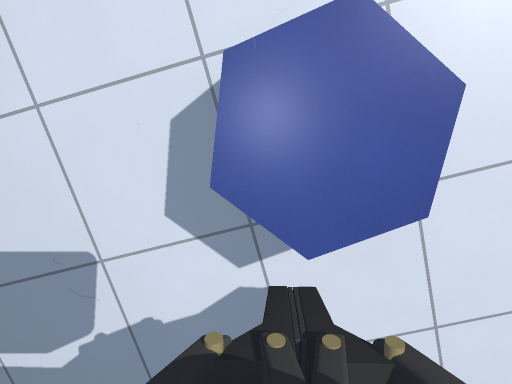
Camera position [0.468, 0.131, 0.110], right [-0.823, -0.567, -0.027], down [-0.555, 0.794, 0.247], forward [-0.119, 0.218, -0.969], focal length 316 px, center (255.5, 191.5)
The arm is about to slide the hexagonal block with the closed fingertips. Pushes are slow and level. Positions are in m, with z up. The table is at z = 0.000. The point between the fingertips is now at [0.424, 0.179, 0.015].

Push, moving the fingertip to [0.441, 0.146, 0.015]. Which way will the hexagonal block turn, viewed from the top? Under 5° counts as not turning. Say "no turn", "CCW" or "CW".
no turn

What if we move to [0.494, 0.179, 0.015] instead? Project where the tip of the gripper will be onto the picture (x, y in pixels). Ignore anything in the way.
[110, 192]
